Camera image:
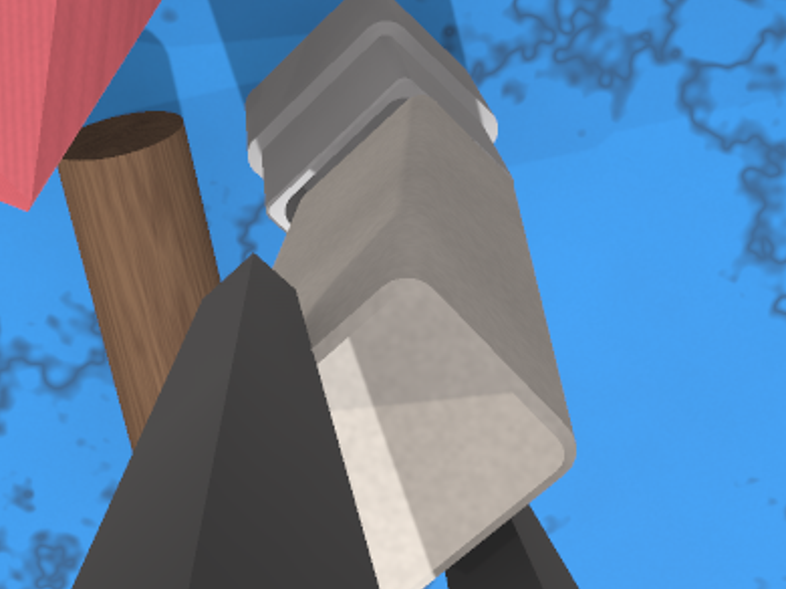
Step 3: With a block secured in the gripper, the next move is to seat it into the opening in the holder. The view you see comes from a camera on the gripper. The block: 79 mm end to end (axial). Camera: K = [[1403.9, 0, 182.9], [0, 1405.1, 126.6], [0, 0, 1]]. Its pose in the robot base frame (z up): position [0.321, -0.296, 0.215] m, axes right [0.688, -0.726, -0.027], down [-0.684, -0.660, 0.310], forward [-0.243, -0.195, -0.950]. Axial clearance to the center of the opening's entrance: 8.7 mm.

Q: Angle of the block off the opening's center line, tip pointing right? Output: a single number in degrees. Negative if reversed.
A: 6
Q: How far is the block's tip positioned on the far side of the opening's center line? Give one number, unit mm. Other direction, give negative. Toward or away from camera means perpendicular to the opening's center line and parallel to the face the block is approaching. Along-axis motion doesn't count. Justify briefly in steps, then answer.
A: Tip at (405,197), opening at (389,197)
Gap along the axis ≈ 8.7 mm
Pushed straight in, it lands at (396,173)
Its miss has a component of 21.1 px to the near side
Scale that way ≈ 7.31 px/mm
Offset = 21.1 / 7.31 = 2.9 mm
Answer: -2.9
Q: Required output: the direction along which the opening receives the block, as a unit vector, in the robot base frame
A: [0.00, 0.00, -1.00]
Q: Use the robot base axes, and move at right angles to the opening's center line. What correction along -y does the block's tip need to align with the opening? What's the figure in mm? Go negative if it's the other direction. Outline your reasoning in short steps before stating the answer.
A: Move right ≈ -1.8 mm, along [0.89, -0.45, 0.00]
Move to the far side ≈ 2.9 mm, along [-0.45, -0.89, 0.00]
y: -1.8 × -0.45 + 2.9 × -0.89 = -1.8 mm
Answer: 1.8
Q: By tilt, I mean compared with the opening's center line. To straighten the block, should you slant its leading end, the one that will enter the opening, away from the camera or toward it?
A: toward
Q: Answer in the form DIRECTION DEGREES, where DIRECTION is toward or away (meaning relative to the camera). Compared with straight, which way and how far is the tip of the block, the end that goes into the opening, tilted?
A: away 10
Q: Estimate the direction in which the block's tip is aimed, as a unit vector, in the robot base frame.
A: [0.01, -0.20, -0.98]
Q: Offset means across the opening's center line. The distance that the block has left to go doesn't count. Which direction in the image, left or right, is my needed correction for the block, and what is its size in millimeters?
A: Left, 1.8 mm
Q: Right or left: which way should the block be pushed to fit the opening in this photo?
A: It should be pushed to the left.
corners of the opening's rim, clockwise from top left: (275,211), (404,88), (504,184), (375,301)
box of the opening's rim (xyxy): [275, 88, 504, 301]
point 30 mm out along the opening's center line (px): (420,297)
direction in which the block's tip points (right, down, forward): [0.18, -0.18, 0.97]
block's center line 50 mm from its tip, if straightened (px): (475,402)
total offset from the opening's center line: 3.4 mm
